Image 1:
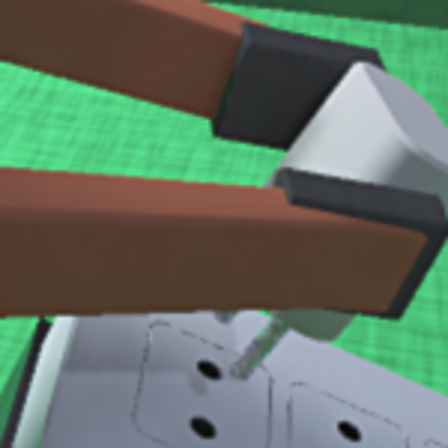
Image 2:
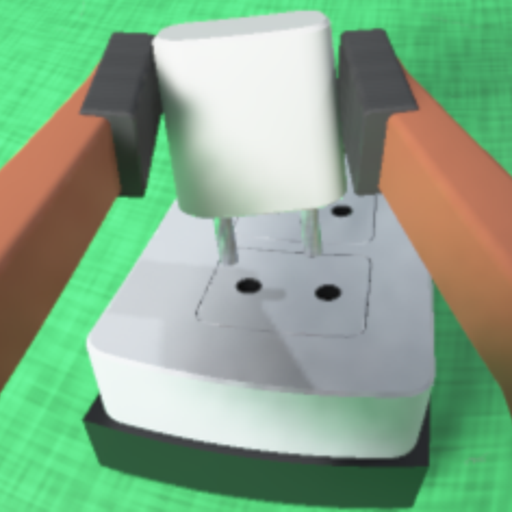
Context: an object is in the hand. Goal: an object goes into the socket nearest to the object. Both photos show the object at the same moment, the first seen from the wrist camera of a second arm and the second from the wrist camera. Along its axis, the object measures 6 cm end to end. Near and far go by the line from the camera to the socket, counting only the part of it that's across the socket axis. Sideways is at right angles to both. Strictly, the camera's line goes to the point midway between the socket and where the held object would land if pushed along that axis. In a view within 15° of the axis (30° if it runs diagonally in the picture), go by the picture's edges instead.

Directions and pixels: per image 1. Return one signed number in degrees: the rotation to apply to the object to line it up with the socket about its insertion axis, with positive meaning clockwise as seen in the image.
13
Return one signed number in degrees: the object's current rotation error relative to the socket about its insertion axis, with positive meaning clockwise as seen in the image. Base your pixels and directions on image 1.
-13
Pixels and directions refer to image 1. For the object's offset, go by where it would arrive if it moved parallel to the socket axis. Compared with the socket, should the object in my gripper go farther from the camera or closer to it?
It should go closer to the camera.
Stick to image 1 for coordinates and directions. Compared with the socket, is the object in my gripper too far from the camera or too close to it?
It's too far from the camera.
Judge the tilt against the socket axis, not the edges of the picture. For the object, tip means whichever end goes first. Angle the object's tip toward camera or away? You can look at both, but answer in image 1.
away
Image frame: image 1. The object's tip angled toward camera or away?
toward
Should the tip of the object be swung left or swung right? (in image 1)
It should be swung right.
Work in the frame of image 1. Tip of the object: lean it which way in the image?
Right
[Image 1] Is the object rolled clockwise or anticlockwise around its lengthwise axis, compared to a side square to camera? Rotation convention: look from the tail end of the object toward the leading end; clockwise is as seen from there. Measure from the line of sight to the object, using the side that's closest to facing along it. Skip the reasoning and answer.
anticlockwise
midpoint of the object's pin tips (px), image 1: (228, 346)
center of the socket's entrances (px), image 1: (206, 398)
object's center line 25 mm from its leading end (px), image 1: (300, 258)
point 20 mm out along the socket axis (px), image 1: (250, 333)
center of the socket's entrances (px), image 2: (288, 289)
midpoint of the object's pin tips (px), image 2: (271, 258)
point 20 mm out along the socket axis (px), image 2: (288, 234)
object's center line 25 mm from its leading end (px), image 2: (259, 172)
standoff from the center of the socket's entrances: 12.3 mm
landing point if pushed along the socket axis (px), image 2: (272, 291)
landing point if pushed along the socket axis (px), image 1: (202, 385)
